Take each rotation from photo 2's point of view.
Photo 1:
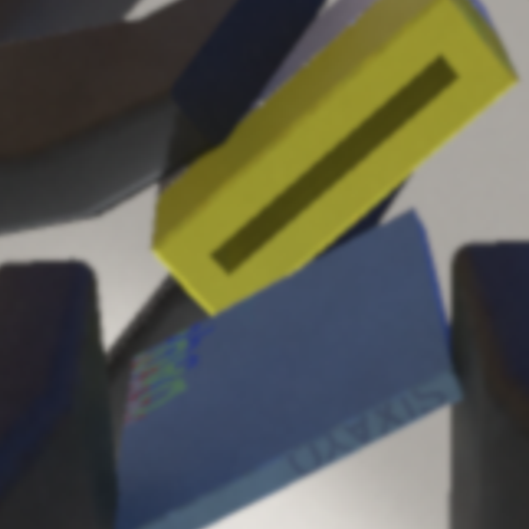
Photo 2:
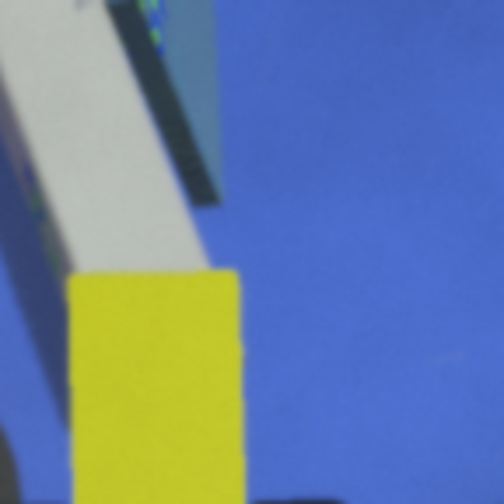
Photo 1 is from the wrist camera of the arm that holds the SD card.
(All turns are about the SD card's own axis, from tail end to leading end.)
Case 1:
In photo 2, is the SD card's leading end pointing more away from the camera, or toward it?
toward
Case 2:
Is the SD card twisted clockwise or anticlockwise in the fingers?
clockwise
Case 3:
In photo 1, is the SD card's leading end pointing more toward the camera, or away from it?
away
